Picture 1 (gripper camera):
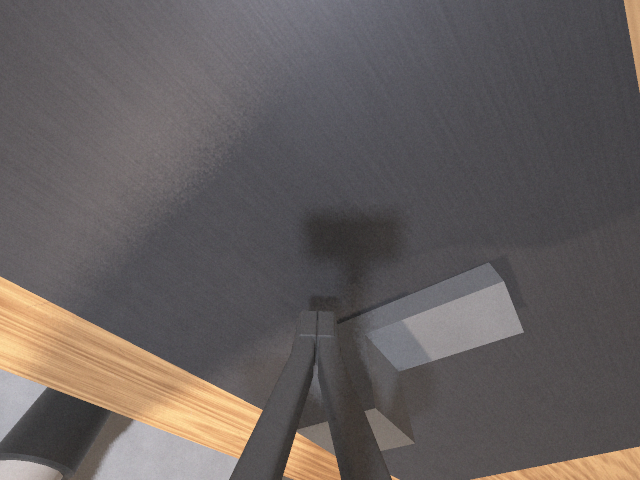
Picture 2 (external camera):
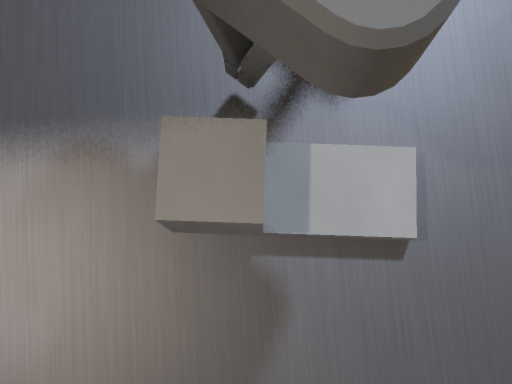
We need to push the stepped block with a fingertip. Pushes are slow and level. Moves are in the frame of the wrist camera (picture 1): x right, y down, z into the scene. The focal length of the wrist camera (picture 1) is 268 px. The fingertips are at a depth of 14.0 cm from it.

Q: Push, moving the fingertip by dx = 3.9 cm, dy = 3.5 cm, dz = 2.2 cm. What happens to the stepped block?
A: It slides, and turns clockwise by about 25° (seen from above).
